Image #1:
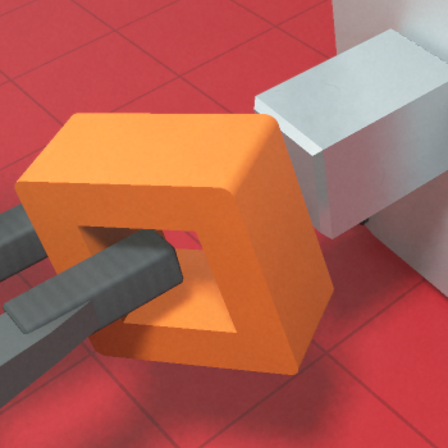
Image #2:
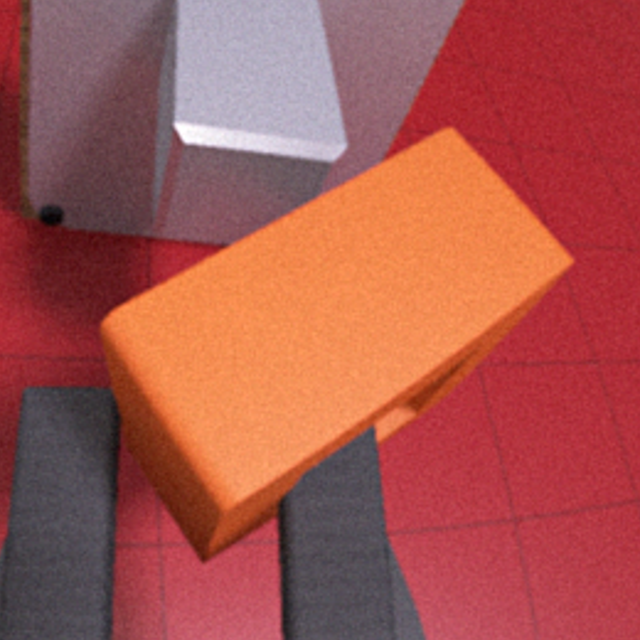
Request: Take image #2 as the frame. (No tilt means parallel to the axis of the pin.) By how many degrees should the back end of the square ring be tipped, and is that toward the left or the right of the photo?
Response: 31.9°, toward the left.
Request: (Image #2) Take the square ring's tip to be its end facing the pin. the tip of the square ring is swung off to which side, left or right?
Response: left
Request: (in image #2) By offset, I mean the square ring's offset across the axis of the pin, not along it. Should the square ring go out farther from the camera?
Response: Yes
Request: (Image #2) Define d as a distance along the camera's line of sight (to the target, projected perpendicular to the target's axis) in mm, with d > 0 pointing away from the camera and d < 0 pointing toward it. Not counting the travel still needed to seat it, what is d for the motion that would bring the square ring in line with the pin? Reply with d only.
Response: 3.8
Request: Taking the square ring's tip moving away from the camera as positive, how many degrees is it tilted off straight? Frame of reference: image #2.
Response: -10.9°
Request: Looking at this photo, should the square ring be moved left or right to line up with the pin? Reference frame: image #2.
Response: It should be moved left.
